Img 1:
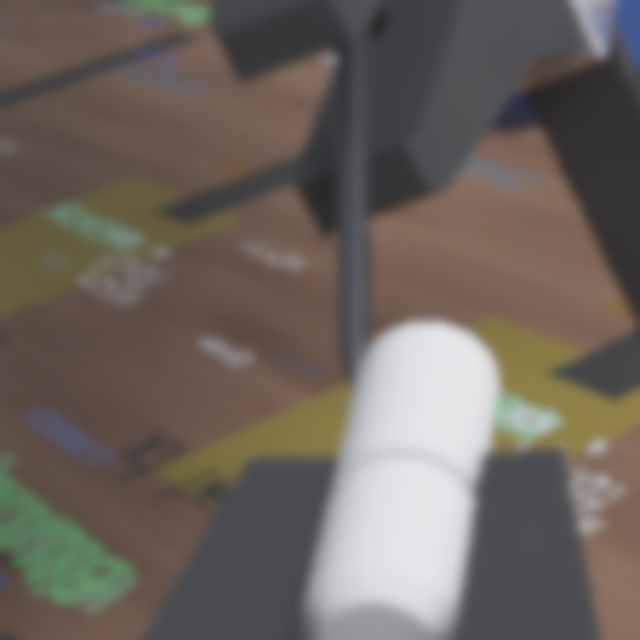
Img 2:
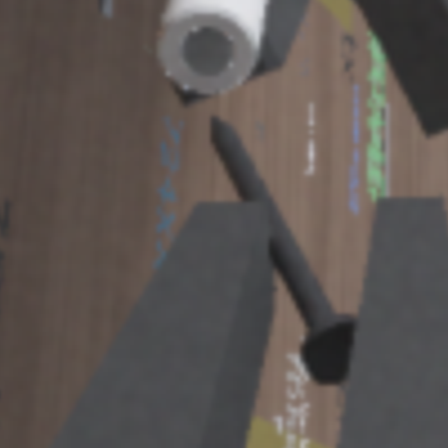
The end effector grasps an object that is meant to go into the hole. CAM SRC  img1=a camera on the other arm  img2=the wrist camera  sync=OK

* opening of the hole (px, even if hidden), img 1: (428, 377)
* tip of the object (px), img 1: (354, 389)
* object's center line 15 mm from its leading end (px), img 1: (353, 207)
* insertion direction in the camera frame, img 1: [0.01, 0.38, -0.92]
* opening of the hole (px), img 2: (206, 52)
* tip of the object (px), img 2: (212, 116)
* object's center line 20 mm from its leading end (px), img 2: (280, 243)
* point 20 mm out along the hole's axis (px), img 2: (177, 191)
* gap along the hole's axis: 0.0015 m
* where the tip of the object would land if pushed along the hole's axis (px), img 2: (214, 107)
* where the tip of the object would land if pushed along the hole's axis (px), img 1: (350, 403)

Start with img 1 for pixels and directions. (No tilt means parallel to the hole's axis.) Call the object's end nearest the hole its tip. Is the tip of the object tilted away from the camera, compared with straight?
Yes

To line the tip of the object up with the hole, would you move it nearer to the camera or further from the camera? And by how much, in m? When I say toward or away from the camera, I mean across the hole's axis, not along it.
nearer, 0.0029 m

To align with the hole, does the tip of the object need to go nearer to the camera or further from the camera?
nearer
